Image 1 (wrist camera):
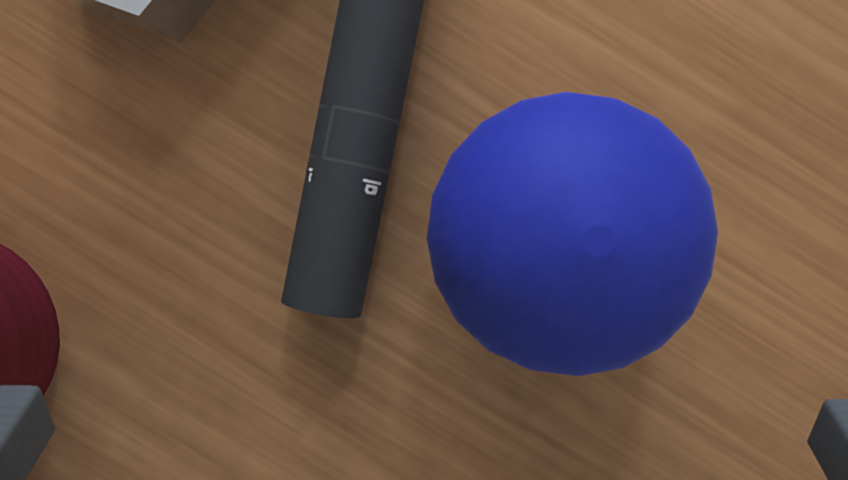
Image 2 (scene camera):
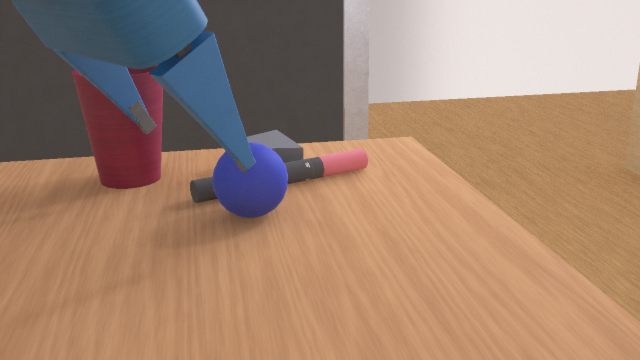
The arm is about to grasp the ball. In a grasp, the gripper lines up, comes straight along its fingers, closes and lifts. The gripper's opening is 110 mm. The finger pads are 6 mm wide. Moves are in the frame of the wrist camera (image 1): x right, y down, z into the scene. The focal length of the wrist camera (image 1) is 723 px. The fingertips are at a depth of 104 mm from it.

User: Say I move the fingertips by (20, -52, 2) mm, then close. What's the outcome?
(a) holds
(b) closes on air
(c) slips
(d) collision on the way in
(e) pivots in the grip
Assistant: b
